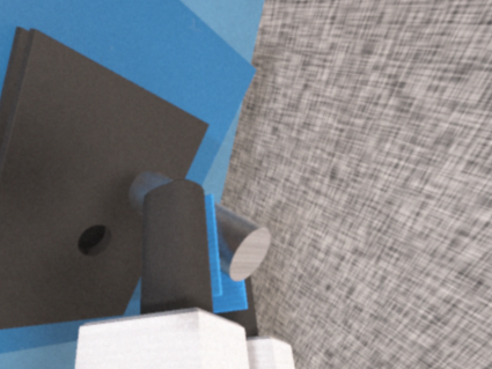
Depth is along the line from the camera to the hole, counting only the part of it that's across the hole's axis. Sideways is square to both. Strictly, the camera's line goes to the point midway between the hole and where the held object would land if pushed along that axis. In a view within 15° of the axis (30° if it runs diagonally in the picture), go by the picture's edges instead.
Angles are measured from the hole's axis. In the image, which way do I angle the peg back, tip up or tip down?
Tip up
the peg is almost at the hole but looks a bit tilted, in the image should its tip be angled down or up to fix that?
its tip should be angled up.
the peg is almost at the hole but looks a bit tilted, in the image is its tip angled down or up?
its tip is angled down.
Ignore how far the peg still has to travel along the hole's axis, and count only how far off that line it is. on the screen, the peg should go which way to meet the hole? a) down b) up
a
